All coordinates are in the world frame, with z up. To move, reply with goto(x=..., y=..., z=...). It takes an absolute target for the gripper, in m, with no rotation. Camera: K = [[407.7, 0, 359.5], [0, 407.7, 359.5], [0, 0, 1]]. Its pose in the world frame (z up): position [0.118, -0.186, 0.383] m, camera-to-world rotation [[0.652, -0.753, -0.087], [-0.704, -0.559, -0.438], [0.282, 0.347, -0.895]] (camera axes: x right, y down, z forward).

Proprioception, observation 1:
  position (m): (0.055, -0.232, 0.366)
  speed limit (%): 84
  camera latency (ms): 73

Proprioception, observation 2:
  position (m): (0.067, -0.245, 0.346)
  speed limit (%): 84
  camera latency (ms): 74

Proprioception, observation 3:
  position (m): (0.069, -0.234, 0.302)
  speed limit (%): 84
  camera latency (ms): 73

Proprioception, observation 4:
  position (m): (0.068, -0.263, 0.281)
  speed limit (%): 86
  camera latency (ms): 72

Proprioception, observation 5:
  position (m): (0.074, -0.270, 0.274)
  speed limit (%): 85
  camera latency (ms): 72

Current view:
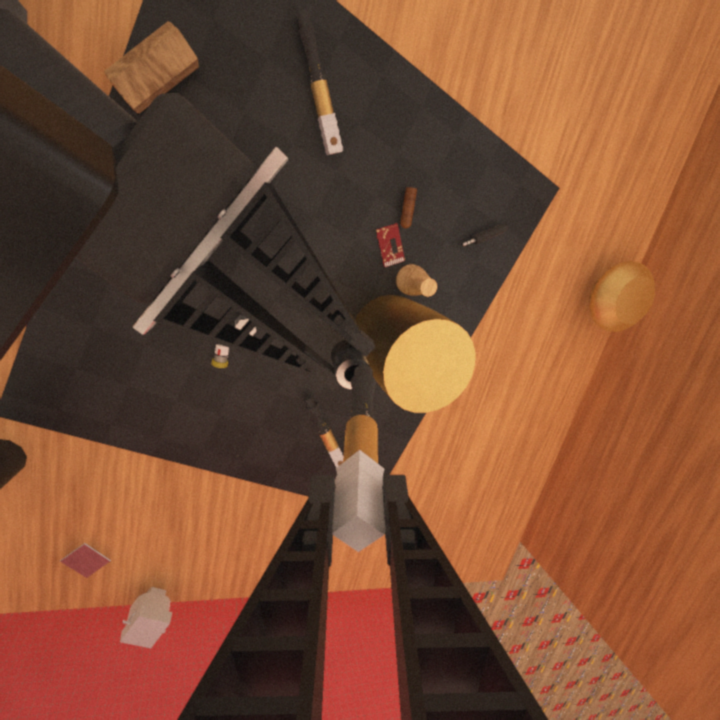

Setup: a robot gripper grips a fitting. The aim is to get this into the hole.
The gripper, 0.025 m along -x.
goto(x=0.049, y=-0.270, z=0.274)

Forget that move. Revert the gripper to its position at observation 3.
goto(x=0.069, y=-0.234, z=0.302)

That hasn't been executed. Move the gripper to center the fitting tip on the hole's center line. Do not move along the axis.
goto(x=0.070, y=-0.267, z=0.273)

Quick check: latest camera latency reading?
72 ms
